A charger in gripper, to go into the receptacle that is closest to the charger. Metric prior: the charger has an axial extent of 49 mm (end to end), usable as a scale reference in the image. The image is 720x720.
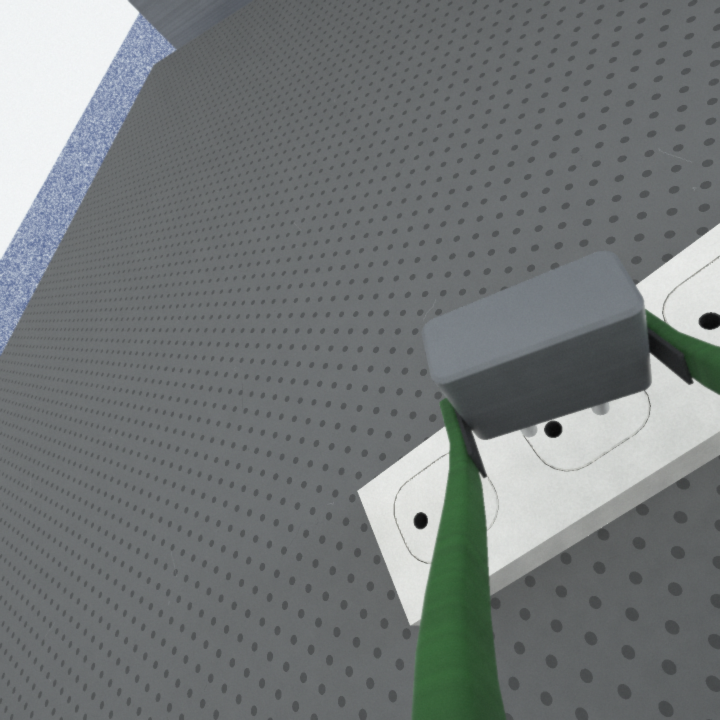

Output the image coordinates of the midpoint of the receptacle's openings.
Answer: (579, 411)

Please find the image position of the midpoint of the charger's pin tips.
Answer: (564, 419)

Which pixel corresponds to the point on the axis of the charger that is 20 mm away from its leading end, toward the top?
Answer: (549, 384)

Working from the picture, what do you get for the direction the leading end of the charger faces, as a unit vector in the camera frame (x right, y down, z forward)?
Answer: [0.46, 0.52, 0.72]

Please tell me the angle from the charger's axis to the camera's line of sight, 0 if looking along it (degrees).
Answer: 26

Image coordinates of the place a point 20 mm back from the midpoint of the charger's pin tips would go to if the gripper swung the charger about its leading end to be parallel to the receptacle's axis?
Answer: (541, 395)

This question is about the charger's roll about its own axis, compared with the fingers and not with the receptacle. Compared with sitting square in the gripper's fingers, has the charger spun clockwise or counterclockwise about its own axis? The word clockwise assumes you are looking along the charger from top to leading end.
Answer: clockwise

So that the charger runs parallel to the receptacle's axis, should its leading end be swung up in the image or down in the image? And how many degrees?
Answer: 7° up

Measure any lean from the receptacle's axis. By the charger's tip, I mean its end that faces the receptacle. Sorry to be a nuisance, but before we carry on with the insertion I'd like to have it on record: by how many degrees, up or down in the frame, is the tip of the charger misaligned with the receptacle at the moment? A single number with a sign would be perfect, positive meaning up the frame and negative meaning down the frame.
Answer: -7°

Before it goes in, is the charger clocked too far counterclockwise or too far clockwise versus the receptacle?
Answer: clockwise

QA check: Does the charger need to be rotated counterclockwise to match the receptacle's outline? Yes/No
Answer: Yes

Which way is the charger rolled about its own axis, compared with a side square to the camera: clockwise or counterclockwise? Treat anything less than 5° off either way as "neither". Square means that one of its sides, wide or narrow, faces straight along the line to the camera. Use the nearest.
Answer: neither

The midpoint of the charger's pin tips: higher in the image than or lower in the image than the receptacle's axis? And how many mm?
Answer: 9 mm lower

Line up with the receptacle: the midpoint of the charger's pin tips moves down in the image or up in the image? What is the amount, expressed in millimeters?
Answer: 9 mm up

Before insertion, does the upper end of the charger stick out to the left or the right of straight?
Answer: right

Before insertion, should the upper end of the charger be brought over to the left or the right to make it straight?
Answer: left
